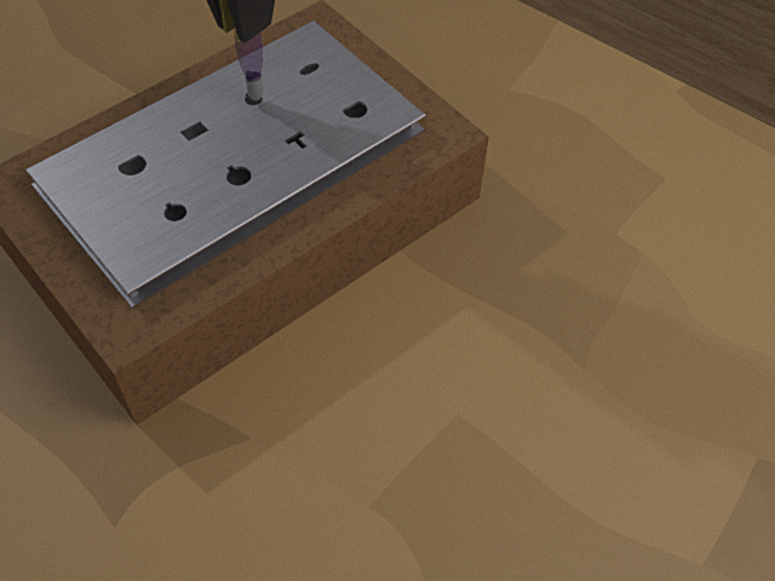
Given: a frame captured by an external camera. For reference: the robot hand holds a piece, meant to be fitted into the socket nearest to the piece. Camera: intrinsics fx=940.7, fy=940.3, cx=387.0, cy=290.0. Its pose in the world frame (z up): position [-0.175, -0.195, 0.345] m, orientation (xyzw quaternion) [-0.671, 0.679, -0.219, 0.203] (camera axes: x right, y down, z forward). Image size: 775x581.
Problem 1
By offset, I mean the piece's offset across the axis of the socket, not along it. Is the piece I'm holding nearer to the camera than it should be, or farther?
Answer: It's nearer than it should be.

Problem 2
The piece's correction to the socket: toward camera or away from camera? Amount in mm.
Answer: Away from camera, 2 mm.

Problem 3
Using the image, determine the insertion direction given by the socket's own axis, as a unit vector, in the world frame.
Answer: [0.00, 0.00, -1.00]

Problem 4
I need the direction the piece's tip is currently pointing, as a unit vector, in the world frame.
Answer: [0.00, 0.00, -1.00]

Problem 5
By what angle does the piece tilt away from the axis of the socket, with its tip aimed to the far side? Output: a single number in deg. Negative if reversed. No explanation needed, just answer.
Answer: 0

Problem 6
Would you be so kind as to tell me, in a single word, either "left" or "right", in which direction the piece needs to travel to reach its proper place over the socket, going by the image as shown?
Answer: left

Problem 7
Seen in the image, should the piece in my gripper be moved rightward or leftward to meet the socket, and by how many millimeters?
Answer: Leftward, 1 mm
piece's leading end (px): [256, 97]
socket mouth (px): [253, 99]
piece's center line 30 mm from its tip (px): [248, 43]
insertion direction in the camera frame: [-0.02, 0.57, 0.82]
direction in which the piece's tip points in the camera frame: [-0.02, 0.57, 0.82]
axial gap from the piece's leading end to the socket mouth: 3 mm
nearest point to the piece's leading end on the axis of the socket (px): [252, 94]
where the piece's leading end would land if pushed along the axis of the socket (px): [256, 102]
